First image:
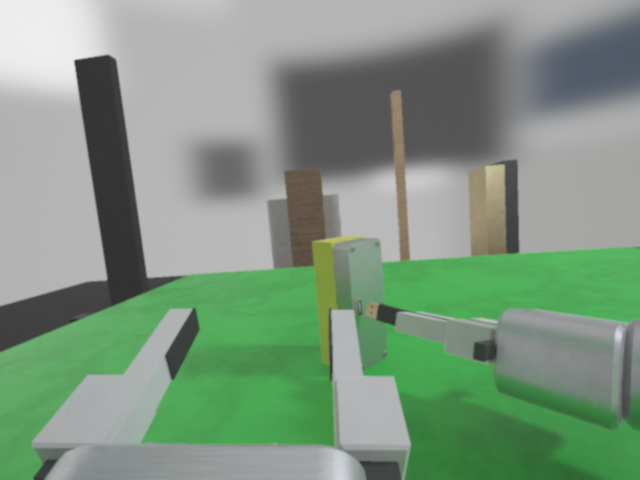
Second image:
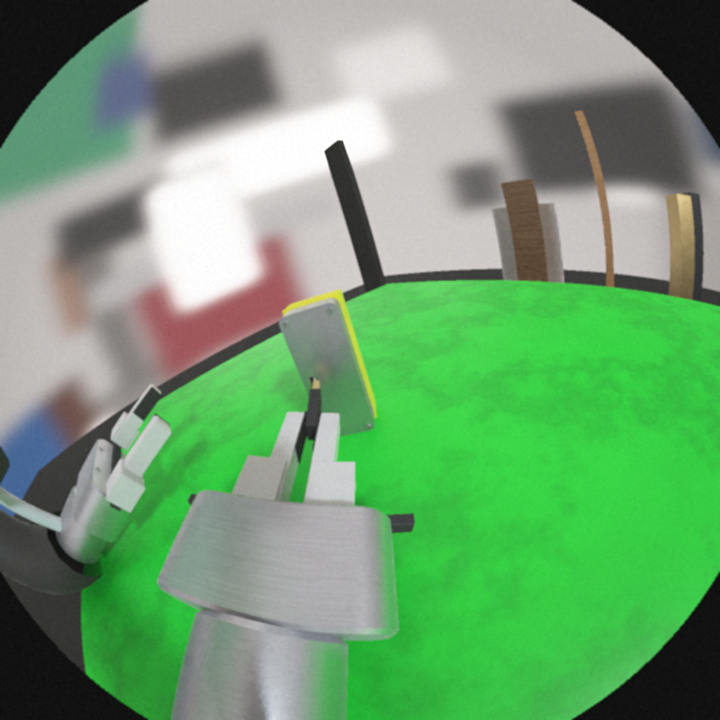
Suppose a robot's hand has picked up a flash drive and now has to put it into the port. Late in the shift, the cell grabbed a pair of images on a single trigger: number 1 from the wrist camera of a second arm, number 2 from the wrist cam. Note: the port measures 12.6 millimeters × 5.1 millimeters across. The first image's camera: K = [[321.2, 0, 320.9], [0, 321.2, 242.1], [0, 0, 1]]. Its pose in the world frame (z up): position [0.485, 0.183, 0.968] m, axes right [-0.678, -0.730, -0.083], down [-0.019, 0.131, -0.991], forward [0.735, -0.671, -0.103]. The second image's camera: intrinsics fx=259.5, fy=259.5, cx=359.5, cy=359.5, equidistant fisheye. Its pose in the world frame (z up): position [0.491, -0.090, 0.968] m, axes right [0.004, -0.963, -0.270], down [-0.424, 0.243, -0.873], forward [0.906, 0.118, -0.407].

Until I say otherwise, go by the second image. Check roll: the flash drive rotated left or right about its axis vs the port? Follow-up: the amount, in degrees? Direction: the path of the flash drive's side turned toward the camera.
Right, 16°

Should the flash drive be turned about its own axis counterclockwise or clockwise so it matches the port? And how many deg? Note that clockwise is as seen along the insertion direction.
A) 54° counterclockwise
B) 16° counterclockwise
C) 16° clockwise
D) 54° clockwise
B

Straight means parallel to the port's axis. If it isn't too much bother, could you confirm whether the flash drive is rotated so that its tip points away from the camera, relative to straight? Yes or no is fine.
No

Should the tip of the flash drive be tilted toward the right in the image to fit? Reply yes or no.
yes

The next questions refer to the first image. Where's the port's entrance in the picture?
(359, 308)

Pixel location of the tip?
(367, 308)

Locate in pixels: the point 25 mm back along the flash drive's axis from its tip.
(392, 315)

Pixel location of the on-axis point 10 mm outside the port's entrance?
(368, 310)

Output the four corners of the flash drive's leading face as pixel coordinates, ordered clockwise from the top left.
(367, 301), (370, 301), (368, 315), (365, 315)

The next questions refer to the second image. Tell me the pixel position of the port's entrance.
(314, 383)

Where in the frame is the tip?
(316, 386)

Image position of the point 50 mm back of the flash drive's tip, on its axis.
(312, 432)

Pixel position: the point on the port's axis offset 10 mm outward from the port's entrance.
(312, 389)

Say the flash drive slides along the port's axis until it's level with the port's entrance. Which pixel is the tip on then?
(318, 382)

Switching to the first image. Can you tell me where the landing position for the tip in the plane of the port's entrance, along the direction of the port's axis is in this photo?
(361, 307)

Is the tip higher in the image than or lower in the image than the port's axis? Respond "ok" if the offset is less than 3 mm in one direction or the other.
ok

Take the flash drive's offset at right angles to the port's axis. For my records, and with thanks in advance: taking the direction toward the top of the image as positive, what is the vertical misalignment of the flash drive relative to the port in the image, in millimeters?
+1.3 mm
